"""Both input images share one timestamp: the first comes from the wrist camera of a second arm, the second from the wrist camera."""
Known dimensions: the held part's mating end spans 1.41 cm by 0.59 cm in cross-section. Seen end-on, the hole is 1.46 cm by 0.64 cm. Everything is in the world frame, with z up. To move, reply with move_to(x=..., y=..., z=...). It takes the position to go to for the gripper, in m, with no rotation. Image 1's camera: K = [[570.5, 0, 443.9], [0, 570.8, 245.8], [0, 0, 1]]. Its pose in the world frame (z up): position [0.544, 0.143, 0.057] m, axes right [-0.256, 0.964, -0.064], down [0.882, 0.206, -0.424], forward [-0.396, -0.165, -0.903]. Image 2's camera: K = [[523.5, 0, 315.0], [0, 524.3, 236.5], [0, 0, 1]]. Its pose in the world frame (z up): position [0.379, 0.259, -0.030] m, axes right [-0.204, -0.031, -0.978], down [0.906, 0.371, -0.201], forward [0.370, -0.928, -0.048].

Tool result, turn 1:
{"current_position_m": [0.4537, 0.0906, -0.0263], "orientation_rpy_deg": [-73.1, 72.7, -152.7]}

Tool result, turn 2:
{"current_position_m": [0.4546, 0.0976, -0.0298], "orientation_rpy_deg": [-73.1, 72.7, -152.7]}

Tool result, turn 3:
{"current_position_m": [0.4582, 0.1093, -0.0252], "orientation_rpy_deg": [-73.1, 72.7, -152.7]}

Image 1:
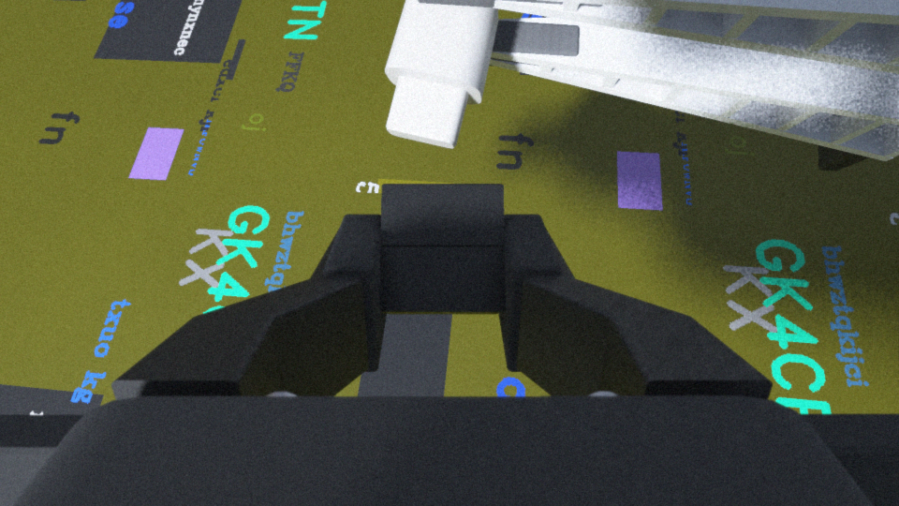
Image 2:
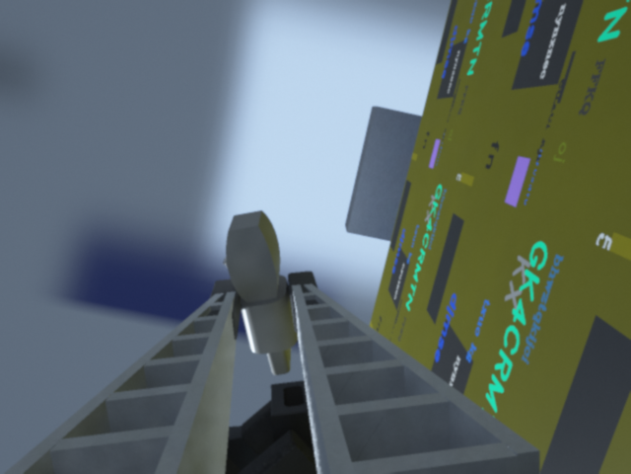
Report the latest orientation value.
[-73.1, 72.7, -152.7]
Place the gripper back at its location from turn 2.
move_to(x=0.4546, y=0.0976, z=-0.0298)
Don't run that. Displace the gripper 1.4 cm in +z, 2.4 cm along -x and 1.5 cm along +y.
move_to(x=0.4342, y=0.1243, z=-0.0112)
